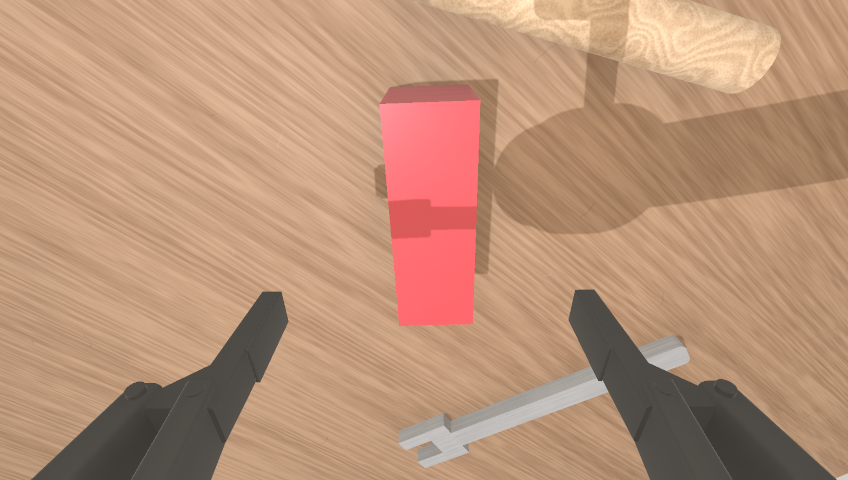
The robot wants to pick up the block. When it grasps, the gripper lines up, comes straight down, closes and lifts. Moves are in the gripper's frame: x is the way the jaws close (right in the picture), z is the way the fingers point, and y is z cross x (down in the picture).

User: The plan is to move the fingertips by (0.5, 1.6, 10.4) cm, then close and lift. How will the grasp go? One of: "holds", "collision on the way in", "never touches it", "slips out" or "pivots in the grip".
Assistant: holds

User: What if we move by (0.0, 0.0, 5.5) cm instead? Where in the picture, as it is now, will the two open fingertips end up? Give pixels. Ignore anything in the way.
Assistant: (321, 235) and (533, 233)

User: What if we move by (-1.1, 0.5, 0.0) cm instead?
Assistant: (259, 317) and (540, 315)

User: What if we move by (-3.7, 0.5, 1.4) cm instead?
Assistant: (209, 294) and (465, 293)

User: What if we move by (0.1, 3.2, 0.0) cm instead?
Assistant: (301, 368) and (558, 366)

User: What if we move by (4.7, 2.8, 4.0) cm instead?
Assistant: (418, 298) and (630, 297)

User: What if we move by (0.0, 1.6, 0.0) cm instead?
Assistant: (293, 339) and (563, 338)
